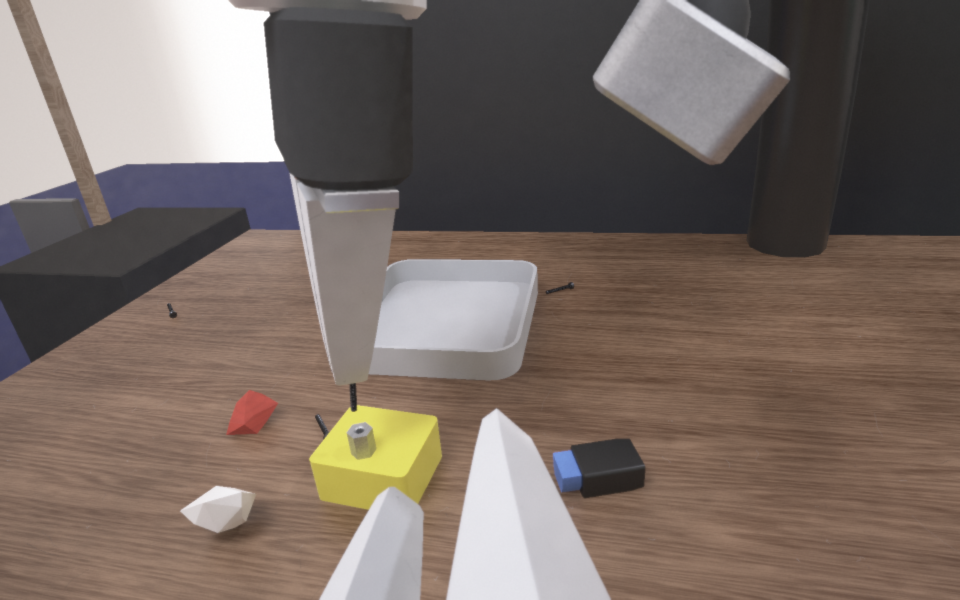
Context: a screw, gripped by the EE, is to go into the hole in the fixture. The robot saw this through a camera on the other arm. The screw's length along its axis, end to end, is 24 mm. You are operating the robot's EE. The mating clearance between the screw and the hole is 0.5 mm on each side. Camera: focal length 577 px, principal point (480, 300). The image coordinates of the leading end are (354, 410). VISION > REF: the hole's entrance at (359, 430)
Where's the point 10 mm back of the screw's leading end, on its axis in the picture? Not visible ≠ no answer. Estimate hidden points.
(353, 390)
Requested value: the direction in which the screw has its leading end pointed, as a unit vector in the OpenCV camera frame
[-0.05, 0.91, 0.41]
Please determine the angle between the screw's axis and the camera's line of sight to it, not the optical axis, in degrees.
56
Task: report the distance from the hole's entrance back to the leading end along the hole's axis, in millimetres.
11.4
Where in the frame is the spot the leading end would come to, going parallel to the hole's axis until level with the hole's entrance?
(358, 430)
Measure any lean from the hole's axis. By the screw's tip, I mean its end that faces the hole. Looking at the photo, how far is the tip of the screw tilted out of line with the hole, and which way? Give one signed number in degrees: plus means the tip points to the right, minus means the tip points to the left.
-7°
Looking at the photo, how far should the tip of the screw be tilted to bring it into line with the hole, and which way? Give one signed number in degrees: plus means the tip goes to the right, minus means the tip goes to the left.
7°
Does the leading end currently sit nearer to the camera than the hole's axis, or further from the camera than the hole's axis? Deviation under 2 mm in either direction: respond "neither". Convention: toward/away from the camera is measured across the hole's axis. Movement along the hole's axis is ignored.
neither
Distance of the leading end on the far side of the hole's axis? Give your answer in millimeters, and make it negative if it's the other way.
-0.3
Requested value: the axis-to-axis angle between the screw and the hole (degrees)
7
